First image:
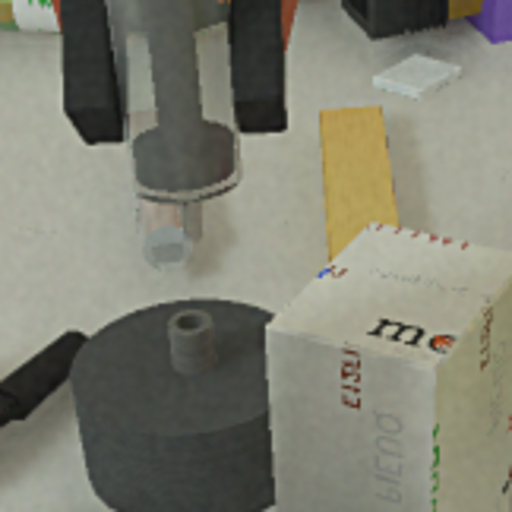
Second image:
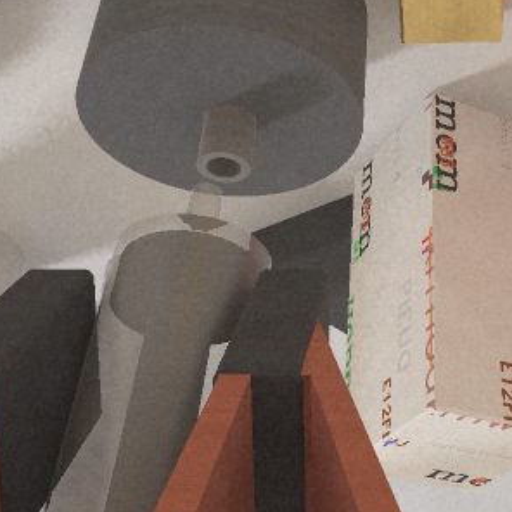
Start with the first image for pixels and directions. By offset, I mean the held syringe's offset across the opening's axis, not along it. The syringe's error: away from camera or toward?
Away from the camera.
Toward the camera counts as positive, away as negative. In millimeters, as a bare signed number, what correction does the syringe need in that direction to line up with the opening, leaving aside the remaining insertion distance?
11.1
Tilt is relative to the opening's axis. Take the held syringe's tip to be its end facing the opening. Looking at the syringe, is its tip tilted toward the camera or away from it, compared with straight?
toward
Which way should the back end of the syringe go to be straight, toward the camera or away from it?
Toward the camera, by 4°.
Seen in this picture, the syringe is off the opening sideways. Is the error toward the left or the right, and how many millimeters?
Toward the right, 2.2 mm
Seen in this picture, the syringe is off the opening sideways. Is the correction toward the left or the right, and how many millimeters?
Toward the left, 2.2 mm
